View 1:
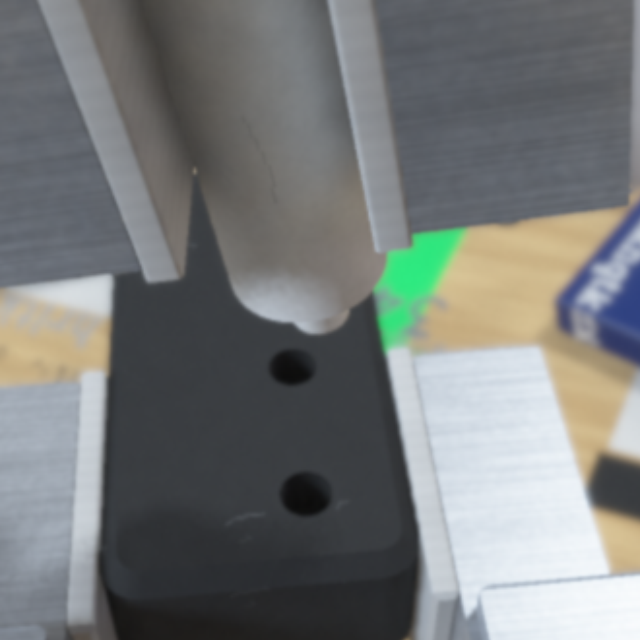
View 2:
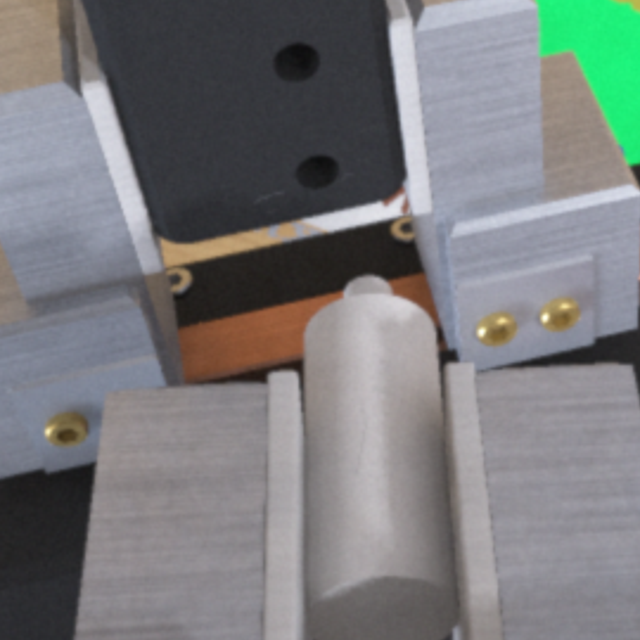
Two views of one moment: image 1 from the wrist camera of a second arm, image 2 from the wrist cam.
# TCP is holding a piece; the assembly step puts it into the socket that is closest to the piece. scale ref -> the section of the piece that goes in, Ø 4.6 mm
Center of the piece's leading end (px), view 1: (321, 313)
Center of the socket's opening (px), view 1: (306, 493)
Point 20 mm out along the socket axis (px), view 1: (303, 347)
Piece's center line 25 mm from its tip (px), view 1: (258, 58)
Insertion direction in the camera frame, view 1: [0.01, 0.73, 0.68]
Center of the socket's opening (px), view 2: (317, 172)
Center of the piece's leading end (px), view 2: (368, 291)
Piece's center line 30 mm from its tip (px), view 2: (380, 563)
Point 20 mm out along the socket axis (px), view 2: (351, 305)
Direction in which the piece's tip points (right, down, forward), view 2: [-0.07, -0.70, 0.71]
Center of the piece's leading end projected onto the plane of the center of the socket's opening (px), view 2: (329, 151)
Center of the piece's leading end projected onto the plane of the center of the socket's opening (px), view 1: (321, 469)

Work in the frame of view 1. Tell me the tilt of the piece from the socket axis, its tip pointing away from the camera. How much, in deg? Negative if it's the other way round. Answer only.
1

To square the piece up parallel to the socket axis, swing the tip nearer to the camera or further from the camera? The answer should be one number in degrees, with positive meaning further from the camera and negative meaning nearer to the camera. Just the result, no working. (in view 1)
-1

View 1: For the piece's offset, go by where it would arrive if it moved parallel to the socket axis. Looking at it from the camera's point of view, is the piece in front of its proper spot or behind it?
behind

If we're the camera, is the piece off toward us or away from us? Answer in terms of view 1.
away from us

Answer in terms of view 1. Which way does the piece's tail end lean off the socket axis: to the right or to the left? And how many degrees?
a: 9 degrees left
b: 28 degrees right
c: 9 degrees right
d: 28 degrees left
a
